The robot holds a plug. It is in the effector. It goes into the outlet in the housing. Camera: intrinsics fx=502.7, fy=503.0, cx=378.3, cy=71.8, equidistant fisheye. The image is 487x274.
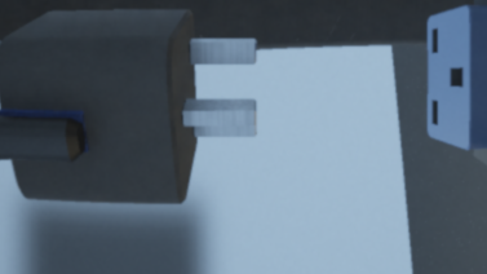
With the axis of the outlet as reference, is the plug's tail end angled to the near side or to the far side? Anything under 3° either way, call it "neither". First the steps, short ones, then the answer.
If it were straight, the plug would be seen about 90° from end-on
It's seen about 90° from end-on
Its tail end leans 90 - 90 = 0°
So: neither
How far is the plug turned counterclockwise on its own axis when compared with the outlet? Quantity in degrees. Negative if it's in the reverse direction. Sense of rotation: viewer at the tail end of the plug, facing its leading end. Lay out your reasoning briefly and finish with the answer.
Across its leading end, its midline runs from (256, 49) to (257, 148)
Matched to the outlet, that would run from (256, 47) to (257, 153)
So it's rolled about 18° clockwise
So: -18
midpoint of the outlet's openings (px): (446, 76)
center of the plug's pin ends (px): (256, 100)
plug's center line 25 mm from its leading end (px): (164, 101)
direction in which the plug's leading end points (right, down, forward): [0.97, 0.00, 0.24]
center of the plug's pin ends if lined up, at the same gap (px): (256, 77)
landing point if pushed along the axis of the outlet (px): (446, 98)
